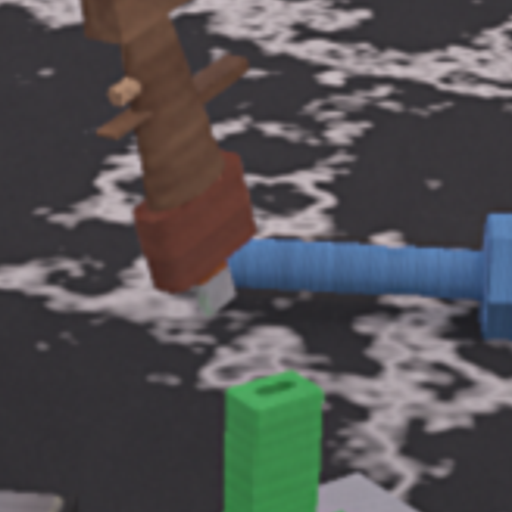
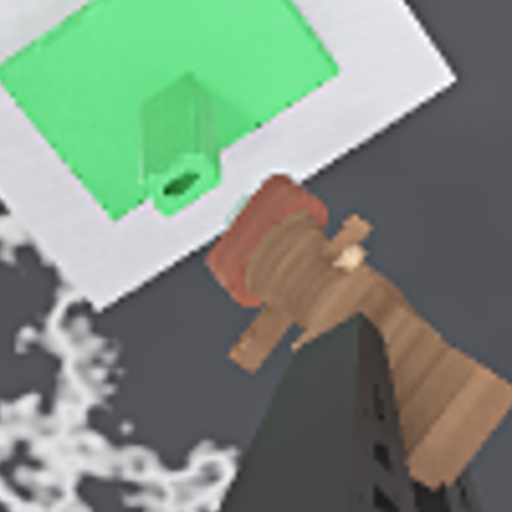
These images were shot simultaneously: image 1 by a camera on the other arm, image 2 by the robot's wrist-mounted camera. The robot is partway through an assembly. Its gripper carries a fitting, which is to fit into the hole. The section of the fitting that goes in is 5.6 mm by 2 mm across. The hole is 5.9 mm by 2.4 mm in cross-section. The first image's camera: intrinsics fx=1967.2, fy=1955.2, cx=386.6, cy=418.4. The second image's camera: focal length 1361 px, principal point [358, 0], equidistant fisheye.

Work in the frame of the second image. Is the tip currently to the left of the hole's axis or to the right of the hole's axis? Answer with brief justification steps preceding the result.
Tip at [238, 211], hole at [181, 184]
Gap along the axis ≈ 12.4 mm
Pushed straight in, it lands at [232, 171]
Its miss has a component of 51.8 px to the right
Scale that way ≈ 6.98 px/mm
Offset = 51.8 / 6.98 = 7.4 mm
Answer: right

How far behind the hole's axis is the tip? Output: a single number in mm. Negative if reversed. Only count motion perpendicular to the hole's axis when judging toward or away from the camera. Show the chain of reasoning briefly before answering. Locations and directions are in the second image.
The second image: tip at [238, 211], hole at [181, 184]
The first image: tip at [218, 303], hole at [274, 387]
Let g be the gap along the axis, d the offset away from the second image's camera, and s the offset to the right in the second image
s ≈ 7.4 mm
In the second image it looks 4.1 mm out along the axis: 0.44 g + 0.9 d - 0.04 s = 4.1
In the first image it looks 10.1 mm out along the axis: 0.89 g + 0.45 d - 0.06 s = 10.1
Solving: g = 12.5 mm, d = -1.2 mm
Answer: -1.2

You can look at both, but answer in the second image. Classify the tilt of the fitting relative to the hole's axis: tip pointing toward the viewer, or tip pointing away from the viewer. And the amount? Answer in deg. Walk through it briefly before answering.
Tip at [238, 211]
50 mm back along its center line: [386, 358]
If it were straight, that would be at [273, 431]
The difference has a component of 47.9 px toward the viewer
At about 7.86 px/mm, that's 47.9 / 7.86 = 6.1 mm
Its tail end leans asin(6.1 / 50) = 7° that way, so its tip points away from the viewer
Answer: 7° away
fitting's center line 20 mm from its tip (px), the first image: [180, 161]
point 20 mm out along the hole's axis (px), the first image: [279, 240]
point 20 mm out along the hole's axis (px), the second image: [186, 252]
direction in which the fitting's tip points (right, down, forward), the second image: [-0.38, -0.16, 0.91]
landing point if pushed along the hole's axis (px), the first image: [216, 393]
